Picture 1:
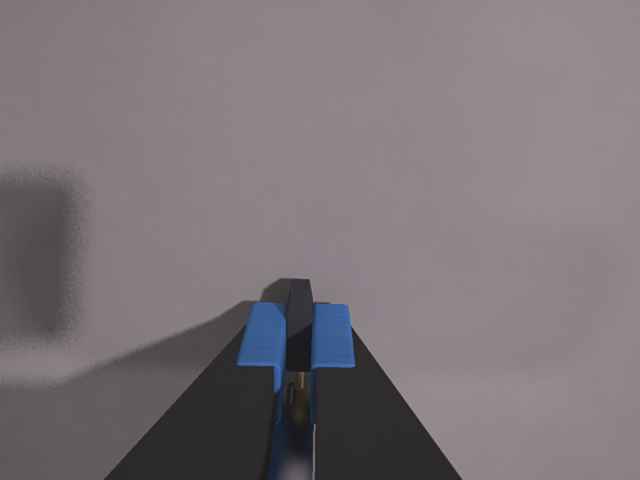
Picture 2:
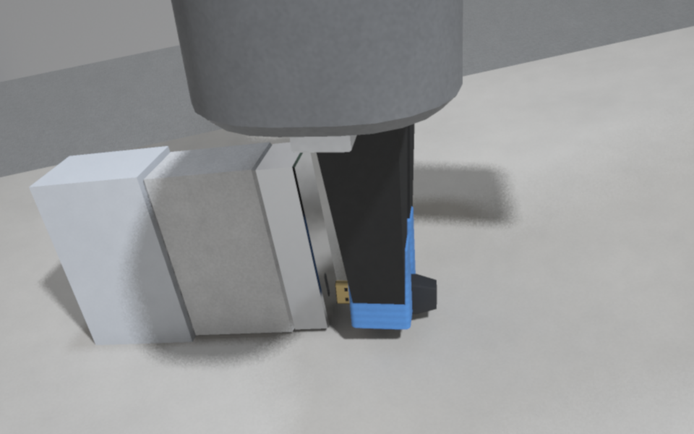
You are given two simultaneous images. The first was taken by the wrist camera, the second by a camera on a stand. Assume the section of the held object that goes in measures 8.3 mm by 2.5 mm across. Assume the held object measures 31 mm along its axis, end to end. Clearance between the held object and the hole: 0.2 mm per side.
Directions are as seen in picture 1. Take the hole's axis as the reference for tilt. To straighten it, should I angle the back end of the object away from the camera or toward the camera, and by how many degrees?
Toward the camera, 5.1 degrees
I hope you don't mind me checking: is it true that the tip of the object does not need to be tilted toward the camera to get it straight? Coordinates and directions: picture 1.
Yes
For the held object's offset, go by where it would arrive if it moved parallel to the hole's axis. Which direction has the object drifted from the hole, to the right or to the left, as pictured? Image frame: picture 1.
It has drifted to the right.
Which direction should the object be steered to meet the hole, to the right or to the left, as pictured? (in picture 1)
It should be steered to the left.
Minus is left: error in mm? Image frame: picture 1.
2.1 mm
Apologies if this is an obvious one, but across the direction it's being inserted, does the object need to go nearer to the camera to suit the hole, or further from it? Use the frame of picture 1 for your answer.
nearer
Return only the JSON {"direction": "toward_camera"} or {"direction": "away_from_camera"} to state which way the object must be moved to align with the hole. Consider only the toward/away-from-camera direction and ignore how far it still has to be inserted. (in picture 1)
{"direction": "toward_camera"}
